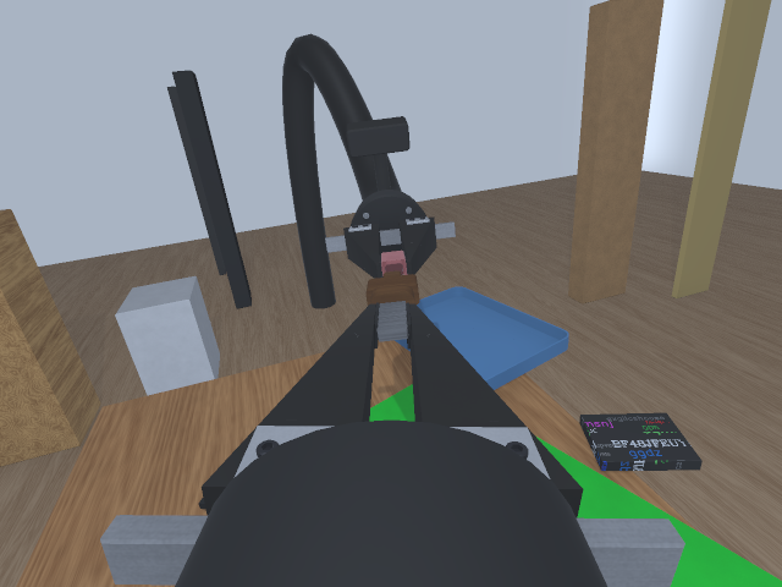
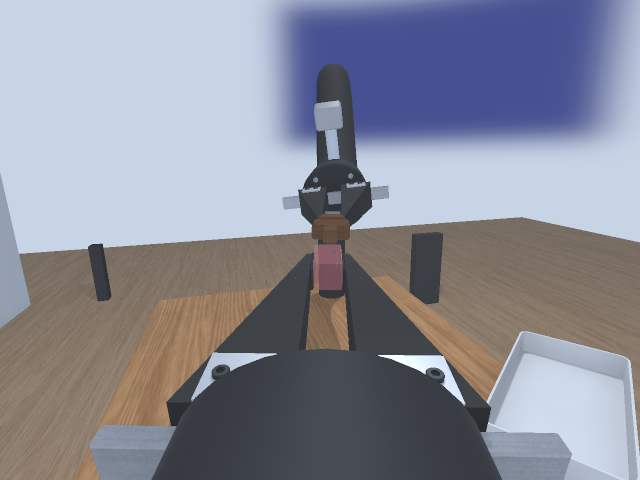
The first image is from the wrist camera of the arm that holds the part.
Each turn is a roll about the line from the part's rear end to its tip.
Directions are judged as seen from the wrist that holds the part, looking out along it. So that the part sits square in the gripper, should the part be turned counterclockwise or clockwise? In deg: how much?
clockwise, 7°

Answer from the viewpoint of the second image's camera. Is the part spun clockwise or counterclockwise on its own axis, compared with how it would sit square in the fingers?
clockwise
